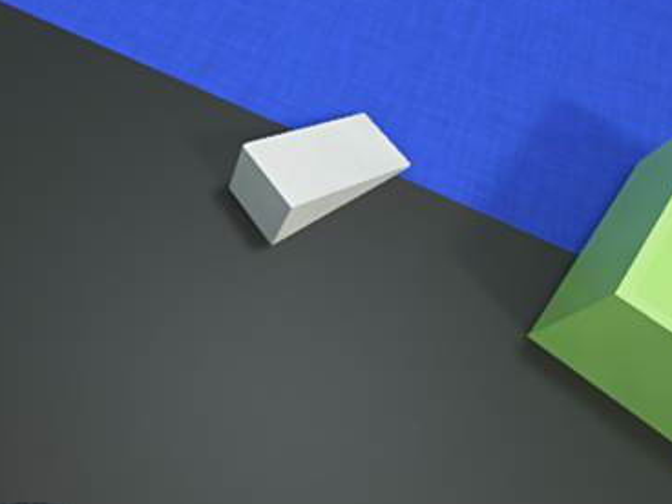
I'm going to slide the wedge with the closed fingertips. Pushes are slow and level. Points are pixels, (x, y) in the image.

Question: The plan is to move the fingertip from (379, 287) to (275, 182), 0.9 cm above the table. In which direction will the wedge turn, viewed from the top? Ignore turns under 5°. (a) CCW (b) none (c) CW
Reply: c
